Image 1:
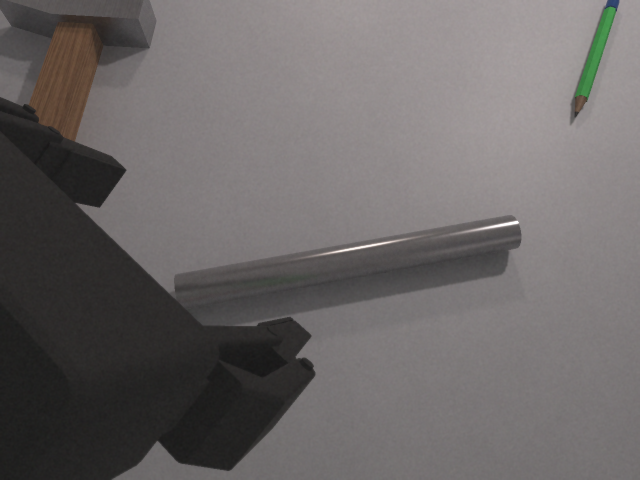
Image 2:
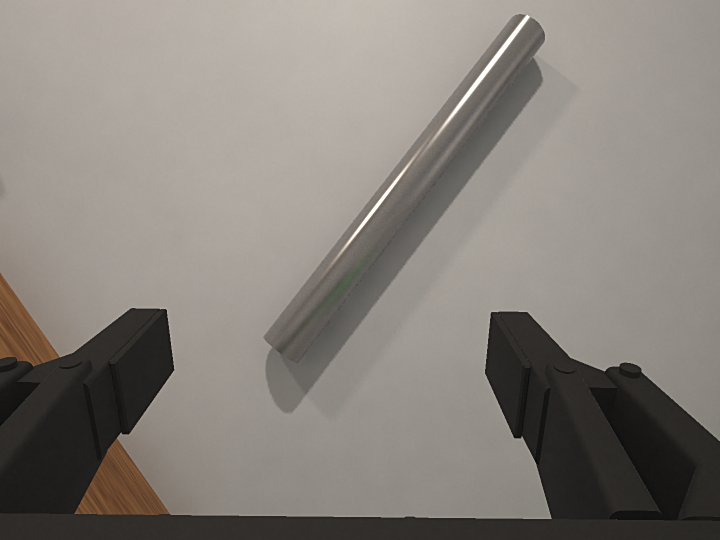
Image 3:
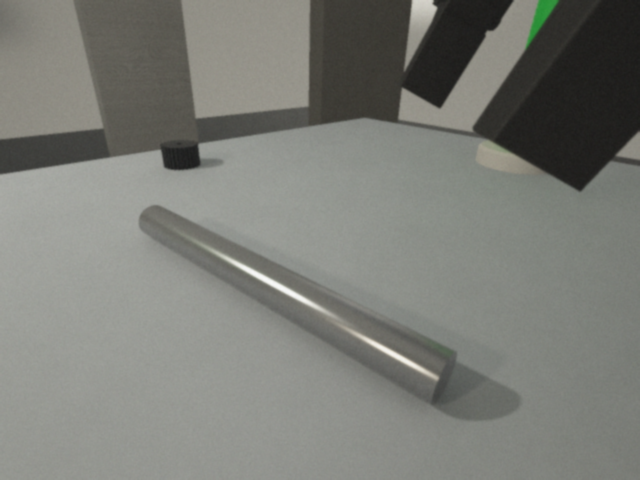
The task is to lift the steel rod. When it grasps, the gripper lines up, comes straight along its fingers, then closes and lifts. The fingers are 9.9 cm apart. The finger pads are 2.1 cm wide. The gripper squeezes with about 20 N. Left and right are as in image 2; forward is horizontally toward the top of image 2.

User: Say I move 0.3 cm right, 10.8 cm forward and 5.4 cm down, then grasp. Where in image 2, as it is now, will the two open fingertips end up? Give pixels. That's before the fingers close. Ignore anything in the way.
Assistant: (233, 91) and (455, 92)

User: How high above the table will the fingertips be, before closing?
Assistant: 4.6 cm

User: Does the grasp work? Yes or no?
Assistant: No

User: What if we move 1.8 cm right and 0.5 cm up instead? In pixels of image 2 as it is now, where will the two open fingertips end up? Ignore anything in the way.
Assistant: (223, 340) and (550, 343)

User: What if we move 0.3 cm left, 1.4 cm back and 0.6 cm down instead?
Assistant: (166, 383) and (473, 386)

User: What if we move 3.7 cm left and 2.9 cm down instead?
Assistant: (101, 337) and (368, 340)

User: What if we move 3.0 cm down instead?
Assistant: (201, 337) and (467, 340)

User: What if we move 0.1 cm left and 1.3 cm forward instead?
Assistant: (168, 299) and (481, 302)

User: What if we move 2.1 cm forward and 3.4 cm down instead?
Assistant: (207, 282) and (463, 284)
